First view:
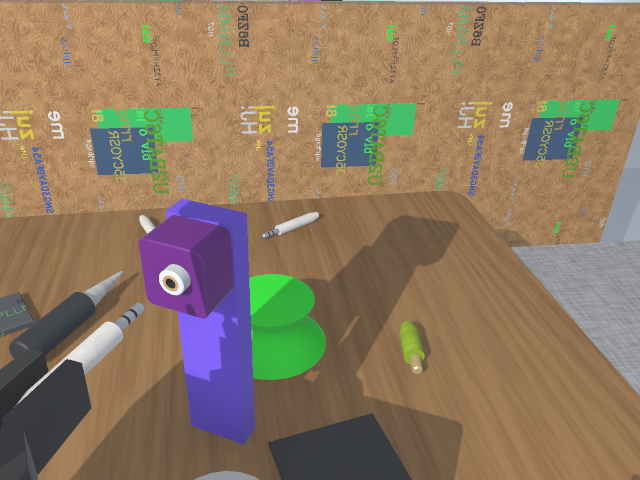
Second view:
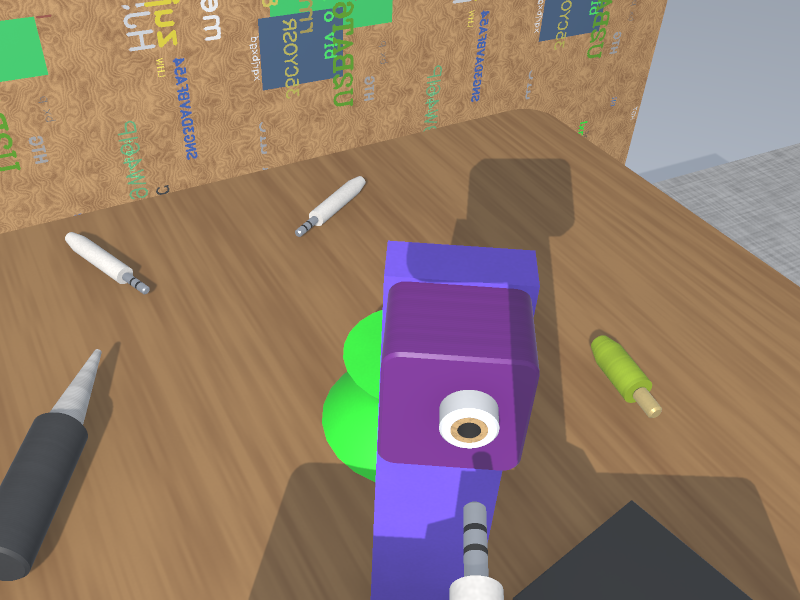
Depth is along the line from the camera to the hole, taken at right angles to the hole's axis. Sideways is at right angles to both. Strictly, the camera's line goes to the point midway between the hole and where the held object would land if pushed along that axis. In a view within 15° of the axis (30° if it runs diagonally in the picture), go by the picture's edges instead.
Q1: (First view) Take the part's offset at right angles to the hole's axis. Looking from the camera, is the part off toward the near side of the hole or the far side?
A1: Near side
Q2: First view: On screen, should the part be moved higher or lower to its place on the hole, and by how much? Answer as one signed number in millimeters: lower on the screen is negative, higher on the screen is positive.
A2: -1.1 mm
